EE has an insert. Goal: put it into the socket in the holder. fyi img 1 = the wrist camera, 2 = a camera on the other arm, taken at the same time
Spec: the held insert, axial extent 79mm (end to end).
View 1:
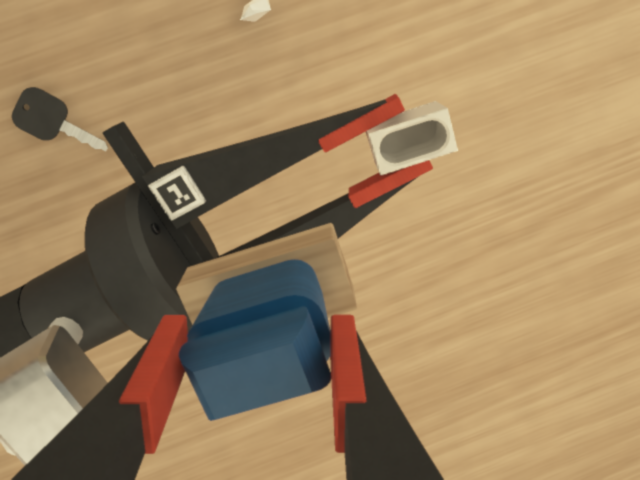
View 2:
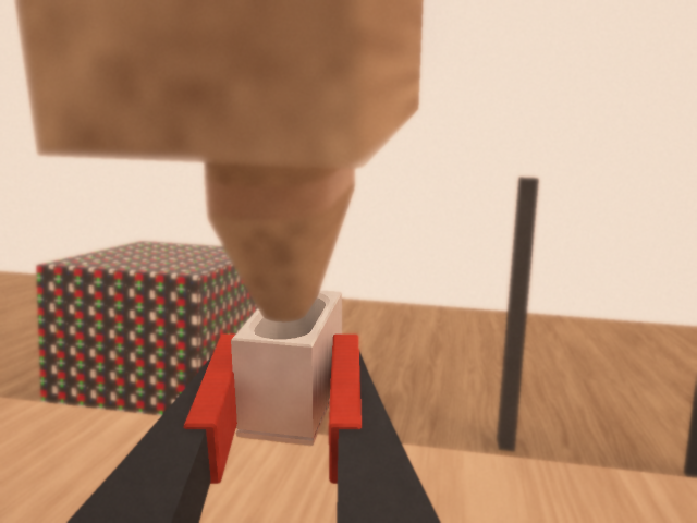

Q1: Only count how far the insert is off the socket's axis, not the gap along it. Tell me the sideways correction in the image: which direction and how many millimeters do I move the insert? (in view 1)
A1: Right, 59 mm
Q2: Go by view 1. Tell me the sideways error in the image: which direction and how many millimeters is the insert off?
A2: Left, 59 mm
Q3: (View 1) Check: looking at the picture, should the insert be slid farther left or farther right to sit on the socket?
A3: Farther right
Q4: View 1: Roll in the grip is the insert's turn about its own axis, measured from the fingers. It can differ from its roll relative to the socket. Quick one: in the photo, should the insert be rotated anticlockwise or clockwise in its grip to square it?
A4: It should be rotated clockwise in its grip.
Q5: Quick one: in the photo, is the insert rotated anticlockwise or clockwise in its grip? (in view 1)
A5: It's rotated anticlockwise in its grip.
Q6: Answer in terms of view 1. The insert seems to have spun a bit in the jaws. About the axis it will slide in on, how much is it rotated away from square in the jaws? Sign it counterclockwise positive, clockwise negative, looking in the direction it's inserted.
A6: 18°
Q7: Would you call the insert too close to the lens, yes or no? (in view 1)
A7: No
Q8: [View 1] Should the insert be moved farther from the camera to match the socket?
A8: No
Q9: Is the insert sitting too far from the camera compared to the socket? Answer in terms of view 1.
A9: Yes
